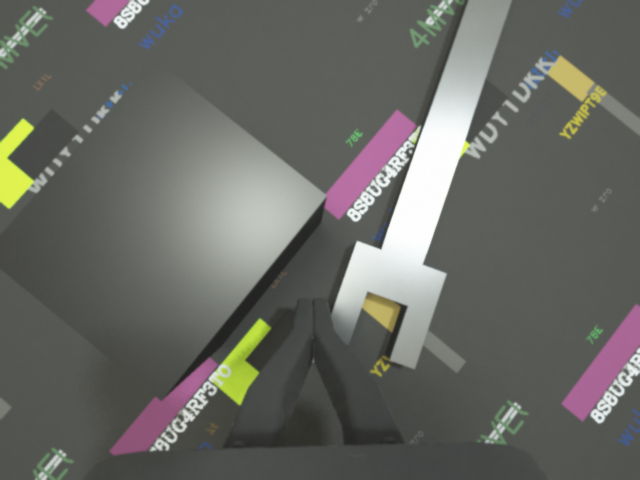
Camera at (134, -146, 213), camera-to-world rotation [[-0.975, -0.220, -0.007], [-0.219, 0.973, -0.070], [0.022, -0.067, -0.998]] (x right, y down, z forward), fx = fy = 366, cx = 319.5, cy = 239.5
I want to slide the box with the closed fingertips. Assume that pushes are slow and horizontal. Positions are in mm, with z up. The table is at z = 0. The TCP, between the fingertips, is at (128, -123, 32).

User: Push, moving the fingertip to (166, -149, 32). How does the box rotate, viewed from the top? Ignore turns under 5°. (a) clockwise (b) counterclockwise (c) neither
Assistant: b

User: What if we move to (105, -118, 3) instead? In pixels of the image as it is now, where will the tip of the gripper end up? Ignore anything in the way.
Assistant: (350, 325)

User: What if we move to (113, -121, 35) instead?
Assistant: (342, 326)

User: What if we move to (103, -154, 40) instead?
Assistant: (378, 263)
